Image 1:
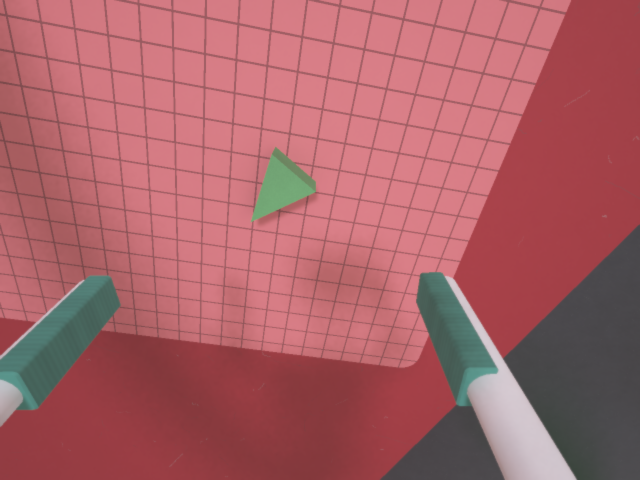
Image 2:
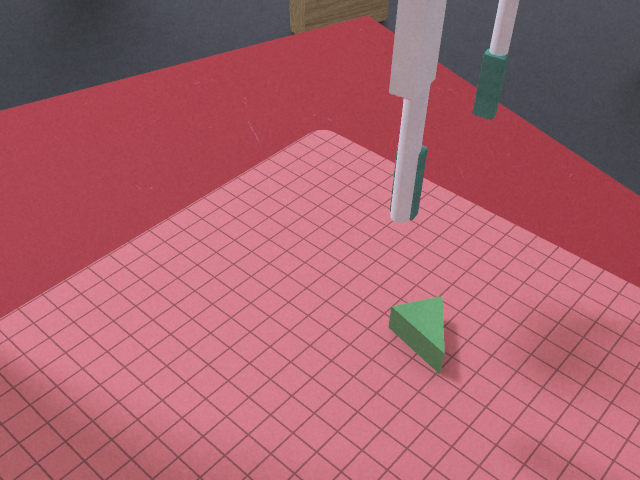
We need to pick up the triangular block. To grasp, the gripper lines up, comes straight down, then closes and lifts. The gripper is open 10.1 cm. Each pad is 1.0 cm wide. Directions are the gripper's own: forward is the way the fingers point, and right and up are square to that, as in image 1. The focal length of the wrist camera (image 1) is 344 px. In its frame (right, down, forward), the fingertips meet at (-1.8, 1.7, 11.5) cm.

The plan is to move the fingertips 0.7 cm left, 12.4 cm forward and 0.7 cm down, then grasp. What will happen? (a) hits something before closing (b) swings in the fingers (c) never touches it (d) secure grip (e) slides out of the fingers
d

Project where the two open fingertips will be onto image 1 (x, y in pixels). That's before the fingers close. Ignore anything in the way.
(206, 187) and (357, 186)

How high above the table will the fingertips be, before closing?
1.4 cm

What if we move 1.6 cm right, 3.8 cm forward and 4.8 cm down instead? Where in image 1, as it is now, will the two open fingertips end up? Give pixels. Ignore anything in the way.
(215, 323) and (417, 322)

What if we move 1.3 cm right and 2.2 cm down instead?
(169, 339) and (445, 337)
